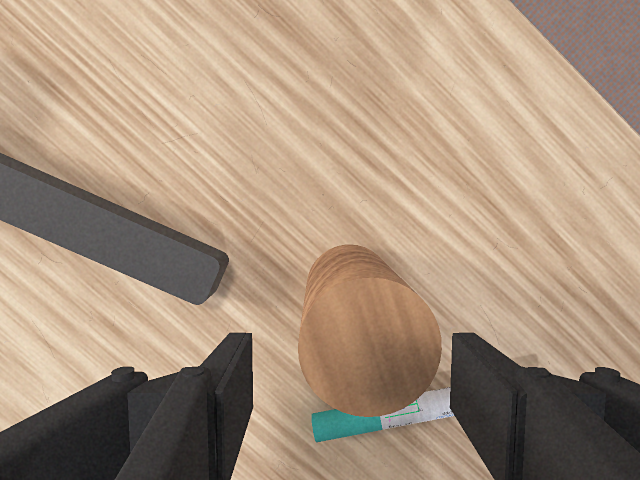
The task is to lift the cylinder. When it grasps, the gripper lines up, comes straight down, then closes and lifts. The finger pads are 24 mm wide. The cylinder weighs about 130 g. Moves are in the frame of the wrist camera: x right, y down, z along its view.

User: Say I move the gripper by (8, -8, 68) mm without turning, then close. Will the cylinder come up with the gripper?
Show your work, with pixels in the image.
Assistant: Open fingertips: (292, 306) and (420, 306)
Their height above the table: 55 mm
Way in: clear.
The fingers overlap it by 48 mm from their tips.
Width at the pads: 50 mm
Once gripped, the pads press on it head-on.
Weight: about 130 g
Center of mass: (356, 309), 2 mm horizontally from the middle of where it's gripped
The pads can hold that.
Answer: Yes

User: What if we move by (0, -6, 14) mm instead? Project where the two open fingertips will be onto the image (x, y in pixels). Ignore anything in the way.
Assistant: (259, 339) and (437, 339)

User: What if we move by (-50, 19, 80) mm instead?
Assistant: (178, 357) and (299, 358)

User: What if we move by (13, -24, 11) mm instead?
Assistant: (298, 286) and (480, 287)

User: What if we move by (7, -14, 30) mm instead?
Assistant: (285, 308) and (445, 308)
